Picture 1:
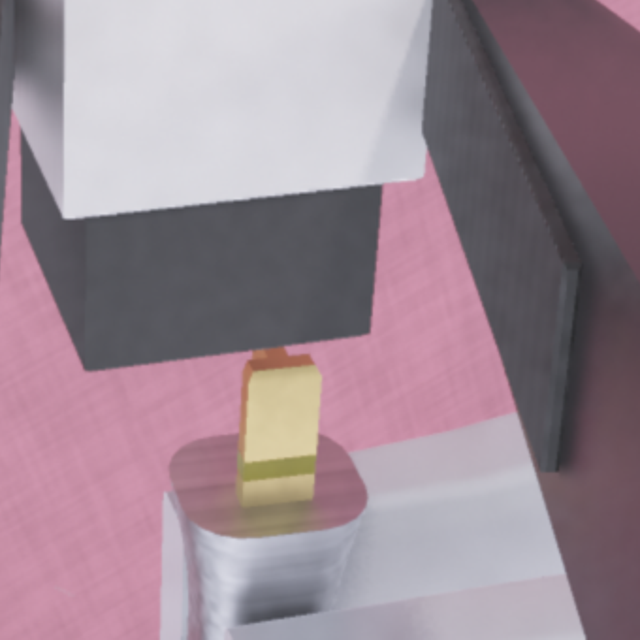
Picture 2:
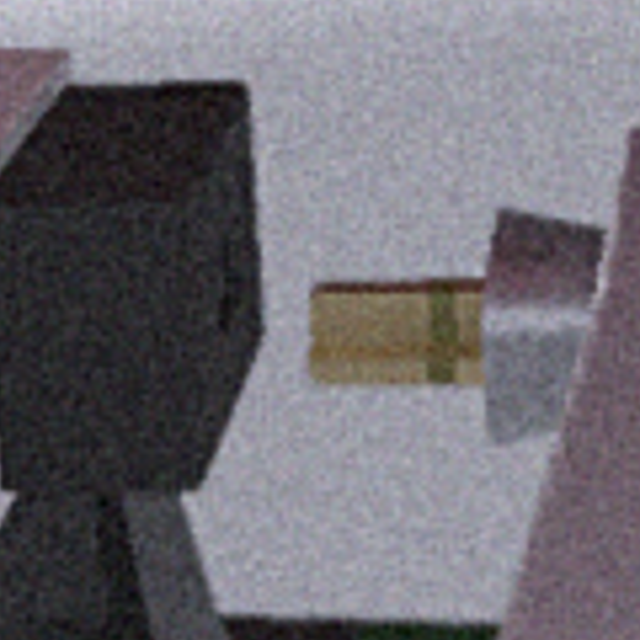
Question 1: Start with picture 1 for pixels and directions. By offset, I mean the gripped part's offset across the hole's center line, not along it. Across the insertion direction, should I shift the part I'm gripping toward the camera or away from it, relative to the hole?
I should shift it toward the camera.
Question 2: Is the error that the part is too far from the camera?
Yes
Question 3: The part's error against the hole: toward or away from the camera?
Away
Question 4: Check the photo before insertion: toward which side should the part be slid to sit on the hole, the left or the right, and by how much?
The left, 5.1 mm
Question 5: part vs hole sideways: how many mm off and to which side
5.1 mm, right
